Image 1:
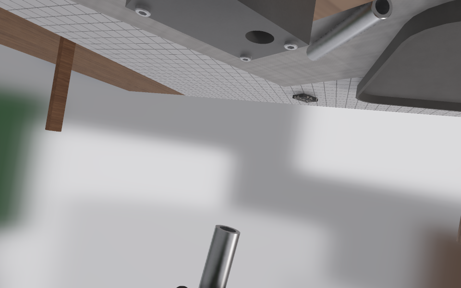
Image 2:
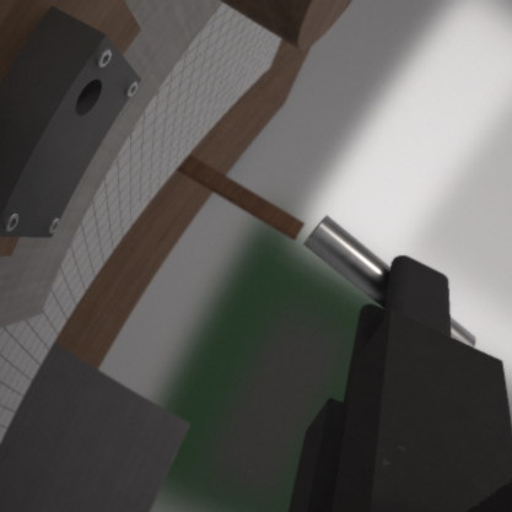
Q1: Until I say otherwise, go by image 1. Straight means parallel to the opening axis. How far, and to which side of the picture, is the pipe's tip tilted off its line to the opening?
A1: 7° to the right
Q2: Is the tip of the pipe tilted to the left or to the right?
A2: The tip is tilted to the right.
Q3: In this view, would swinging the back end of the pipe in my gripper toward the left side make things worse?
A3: Yes
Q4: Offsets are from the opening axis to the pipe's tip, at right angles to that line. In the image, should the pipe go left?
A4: No
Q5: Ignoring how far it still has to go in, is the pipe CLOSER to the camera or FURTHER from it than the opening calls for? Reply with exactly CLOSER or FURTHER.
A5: FURTHER
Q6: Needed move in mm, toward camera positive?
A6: 3 mm
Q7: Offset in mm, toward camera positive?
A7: -3 mm
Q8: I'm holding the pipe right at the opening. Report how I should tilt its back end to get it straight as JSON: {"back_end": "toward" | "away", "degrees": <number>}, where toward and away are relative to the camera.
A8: {"back_end": "away", "degrees": 4}
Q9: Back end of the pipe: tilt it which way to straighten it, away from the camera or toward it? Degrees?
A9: Away from the camera, 4°
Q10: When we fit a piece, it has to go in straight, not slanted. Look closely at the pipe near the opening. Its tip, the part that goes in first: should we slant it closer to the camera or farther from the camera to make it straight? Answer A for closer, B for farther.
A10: A
